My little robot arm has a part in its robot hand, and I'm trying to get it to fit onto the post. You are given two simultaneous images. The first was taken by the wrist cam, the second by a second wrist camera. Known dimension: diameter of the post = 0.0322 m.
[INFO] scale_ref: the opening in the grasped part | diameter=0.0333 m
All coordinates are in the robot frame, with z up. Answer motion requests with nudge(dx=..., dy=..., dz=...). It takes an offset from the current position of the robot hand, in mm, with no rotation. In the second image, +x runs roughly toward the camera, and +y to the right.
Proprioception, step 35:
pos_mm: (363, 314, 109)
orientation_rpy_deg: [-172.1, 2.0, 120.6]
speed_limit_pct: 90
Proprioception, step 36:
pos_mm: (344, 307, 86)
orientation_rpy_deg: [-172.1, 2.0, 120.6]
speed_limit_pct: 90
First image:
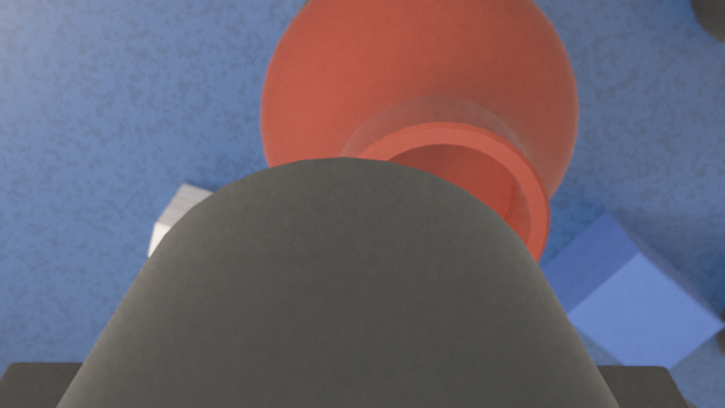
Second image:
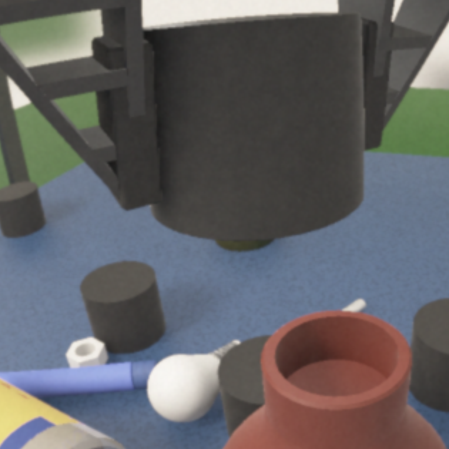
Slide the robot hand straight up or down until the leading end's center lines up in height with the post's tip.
nudge(dx=0, dy=0, dz=-38)
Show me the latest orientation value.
[-172.1, 2.0, 120.6]
